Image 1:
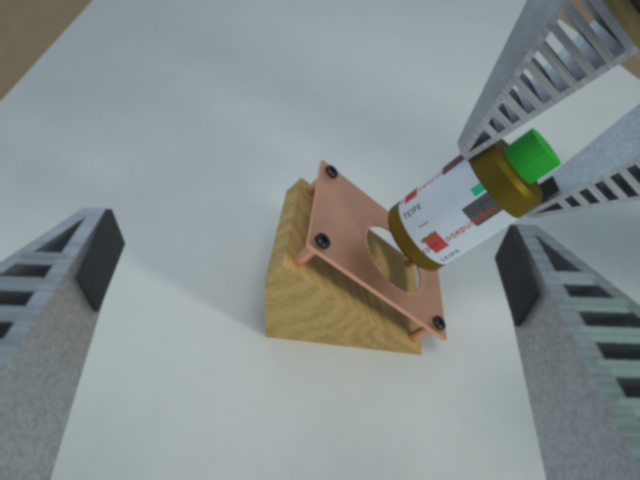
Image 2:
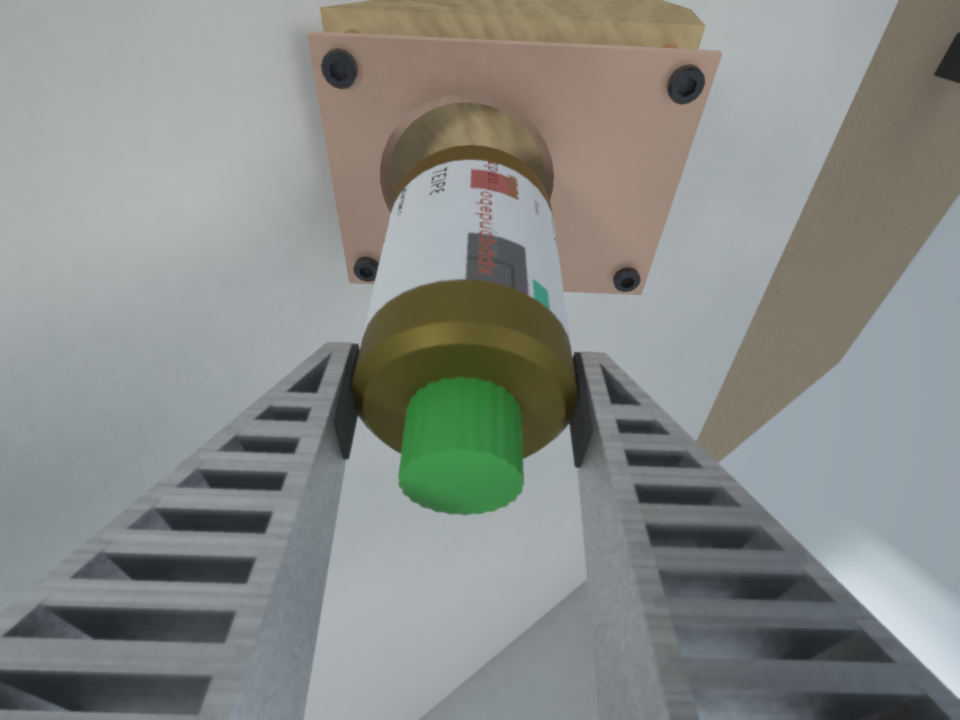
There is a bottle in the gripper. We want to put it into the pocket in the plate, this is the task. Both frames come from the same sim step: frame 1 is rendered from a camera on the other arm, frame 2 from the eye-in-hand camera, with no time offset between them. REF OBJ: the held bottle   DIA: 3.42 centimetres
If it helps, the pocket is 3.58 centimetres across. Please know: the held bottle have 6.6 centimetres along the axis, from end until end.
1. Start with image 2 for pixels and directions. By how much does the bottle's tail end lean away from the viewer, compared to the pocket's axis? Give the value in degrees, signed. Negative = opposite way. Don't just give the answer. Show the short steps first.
Leading end at [472, 218]
50 mm back along its center line: [464, 393]
If it were straight, that would be at [465, 392]
The difference has a component of 0.2 px away from the viewer
At about 4.15 px/mm, that's 0.2 / 4.15 = 0.0 mm
Its tail end leans asin(0.0 / 50) = 0° that way
Answer: 0
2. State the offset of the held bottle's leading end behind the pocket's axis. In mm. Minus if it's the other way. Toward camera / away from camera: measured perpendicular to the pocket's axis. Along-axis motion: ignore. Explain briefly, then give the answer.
Image 2: leading end at [472, 218], pocket at [466, 185]
Image 1: leading end at [411, 240], pocket at [396, 257]
Let g be the gap along the axis, d the offset away from image 2's camera, and s the offset to the right in image 2
s ≈ 1.6 mm
In image 2 it looks 6.7 mm out along the axis: 0.48 g + 0.88 d - 0.01 s = 6.7
In image 1 it looks 10.1 mm out along the axis: 0.89 g + 0.38 d - 0.26 s = 10.1
Solving: g = 11.2 mm, d = 1.5 mm
Answer: +1.5
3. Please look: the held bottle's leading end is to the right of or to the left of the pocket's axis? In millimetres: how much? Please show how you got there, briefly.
Leading end at [472, 218], pocket at [466, 185]
Gap along the axis ≈ 11.1 mm
Pushed straight in, it lands at [473, 191]
Its miss has a component of 7.0 px to the right
Scale that way ≈ 4.34 px/mm
Offset = 7.0 / 4.34 = 1.6 mm
Answer: 1.6 mm right
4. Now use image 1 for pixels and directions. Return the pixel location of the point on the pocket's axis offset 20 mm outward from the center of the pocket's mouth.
[429, 233]
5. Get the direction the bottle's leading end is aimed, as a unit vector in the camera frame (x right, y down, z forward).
[-0.65, 0.53, 0.55]
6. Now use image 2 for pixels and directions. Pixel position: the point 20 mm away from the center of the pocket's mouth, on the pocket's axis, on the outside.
[464, 234]
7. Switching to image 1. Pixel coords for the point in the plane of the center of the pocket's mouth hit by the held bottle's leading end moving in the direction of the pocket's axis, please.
[393, 252]
